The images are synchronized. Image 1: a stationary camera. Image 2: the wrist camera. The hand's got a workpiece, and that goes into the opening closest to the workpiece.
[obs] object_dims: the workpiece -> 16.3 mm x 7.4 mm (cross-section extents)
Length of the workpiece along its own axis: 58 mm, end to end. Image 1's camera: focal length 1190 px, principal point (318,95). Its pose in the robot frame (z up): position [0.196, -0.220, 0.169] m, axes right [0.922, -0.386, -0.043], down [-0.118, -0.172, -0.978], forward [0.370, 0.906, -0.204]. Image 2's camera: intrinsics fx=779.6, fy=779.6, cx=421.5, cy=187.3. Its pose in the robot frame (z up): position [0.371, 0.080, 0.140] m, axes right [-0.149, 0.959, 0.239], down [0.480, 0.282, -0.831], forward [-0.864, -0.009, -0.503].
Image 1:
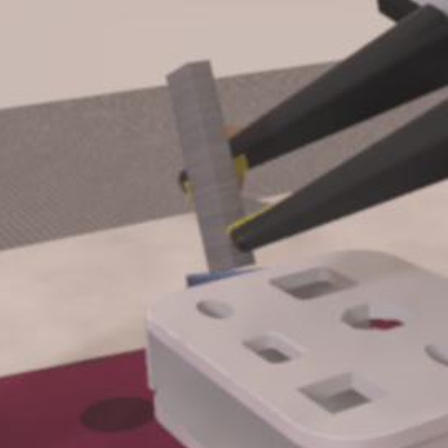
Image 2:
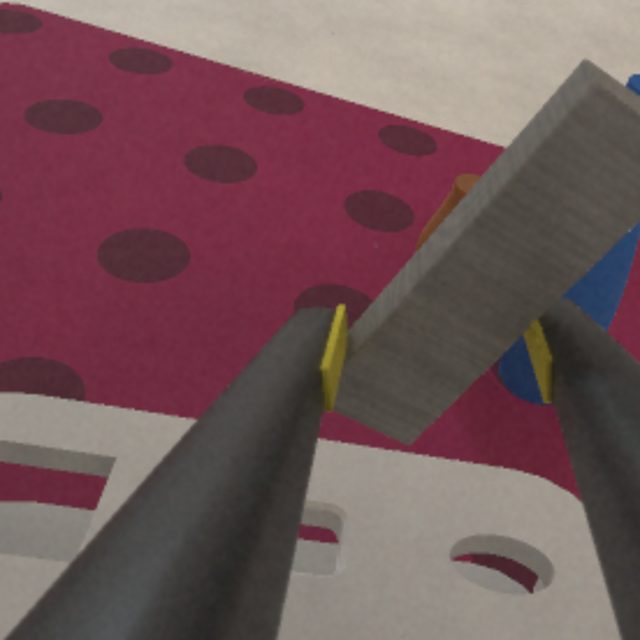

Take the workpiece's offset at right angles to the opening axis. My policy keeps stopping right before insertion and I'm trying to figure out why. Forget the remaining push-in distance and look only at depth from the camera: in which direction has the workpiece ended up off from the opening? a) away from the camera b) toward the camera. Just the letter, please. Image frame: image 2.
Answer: a
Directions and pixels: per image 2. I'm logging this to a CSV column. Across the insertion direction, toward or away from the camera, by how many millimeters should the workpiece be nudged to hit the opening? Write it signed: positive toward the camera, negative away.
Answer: 7.8
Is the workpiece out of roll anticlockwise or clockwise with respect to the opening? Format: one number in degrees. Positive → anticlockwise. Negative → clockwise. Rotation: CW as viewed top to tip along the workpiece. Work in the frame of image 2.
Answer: 0
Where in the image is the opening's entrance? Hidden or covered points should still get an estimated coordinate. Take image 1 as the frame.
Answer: (273,346)
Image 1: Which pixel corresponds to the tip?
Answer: (232,269)
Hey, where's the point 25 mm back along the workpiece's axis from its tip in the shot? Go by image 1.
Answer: (212,181)
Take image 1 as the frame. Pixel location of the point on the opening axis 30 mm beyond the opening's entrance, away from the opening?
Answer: (267,243)
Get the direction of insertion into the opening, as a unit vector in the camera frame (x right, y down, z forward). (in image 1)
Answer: [0.04, 0.98, 0.20]
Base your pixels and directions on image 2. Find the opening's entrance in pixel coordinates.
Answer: (277,532)
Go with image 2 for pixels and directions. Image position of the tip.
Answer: (364,404)
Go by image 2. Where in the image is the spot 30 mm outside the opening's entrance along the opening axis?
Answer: (311,391)
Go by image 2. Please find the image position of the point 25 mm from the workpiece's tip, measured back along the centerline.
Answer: (468,294)
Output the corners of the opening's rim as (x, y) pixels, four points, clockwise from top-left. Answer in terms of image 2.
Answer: (219,491), (345,510), (339,574), (203,556)
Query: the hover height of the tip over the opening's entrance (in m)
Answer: 0.0219
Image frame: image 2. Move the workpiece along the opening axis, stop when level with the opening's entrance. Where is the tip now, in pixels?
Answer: (336,500)
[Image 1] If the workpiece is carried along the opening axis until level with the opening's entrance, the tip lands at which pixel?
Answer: (237,343)
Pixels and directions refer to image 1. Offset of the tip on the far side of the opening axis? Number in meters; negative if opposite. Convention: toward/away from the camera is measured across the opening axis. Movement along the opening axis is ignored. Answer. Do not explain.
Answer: +0.0041
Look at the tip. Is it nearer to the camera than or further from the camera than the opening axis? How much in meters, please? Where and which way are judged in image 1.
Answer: 0.0041 m further
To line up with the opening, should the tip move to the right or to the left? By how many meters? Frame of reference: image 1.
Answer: 0.0100 m right
